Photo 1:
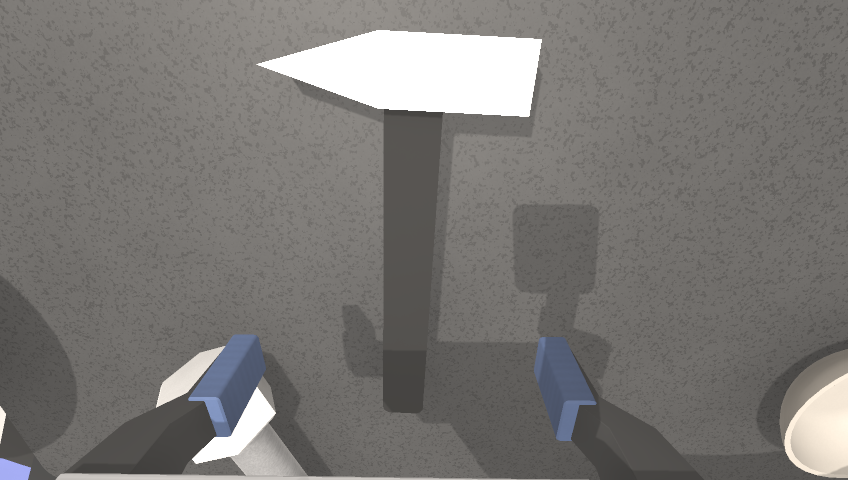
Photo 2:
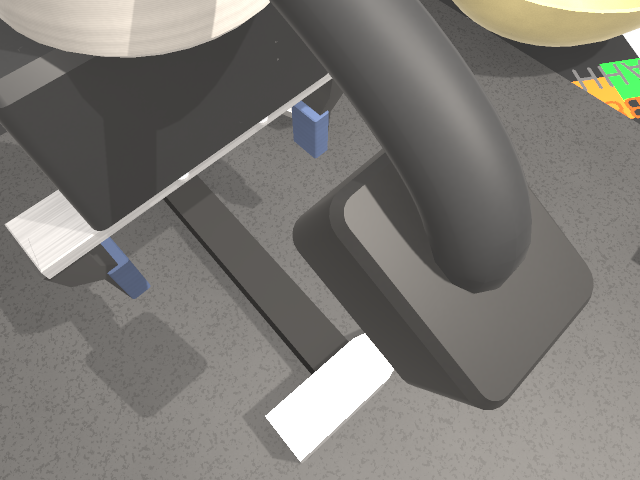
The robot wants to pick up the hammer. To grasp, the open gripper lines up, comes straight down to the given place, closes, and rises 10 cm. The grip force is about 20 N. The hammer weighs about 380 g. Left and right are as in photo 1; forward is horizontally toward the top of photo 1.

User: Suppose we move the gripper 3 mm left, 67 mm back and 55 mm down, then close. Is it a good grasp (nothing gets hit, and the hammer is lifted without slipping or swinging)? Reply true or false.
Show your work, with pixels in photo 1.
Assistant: Open fingertips: [321, 374] and [489, 375]
Their height above the table: 11 mm
Way in: clear.
The fingers overlap it by 8 mm from their tips.
Width at the pads: 22 mm
Once gripped, the pads press on it head-on.
Weight: about 380 g
Center of mass: [422, 99], 143 mm horizontally from the middle of where it's gripped
That's more twist than the pads can resist.
Answer: false
